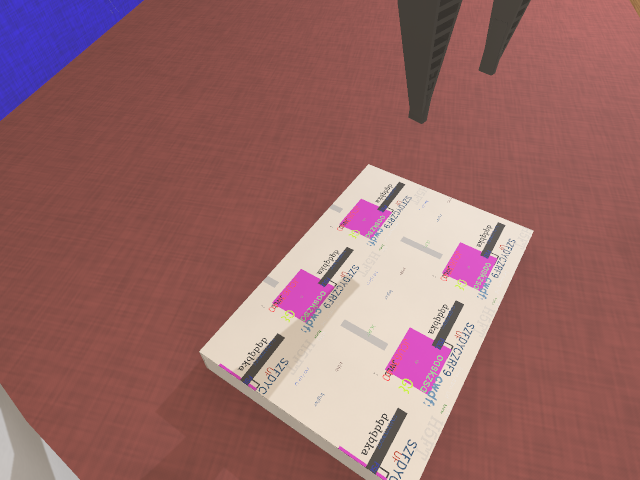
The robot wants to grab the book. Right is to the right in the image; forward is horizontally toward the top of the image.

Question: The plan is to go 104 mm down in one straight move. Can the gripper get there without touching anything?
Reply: No
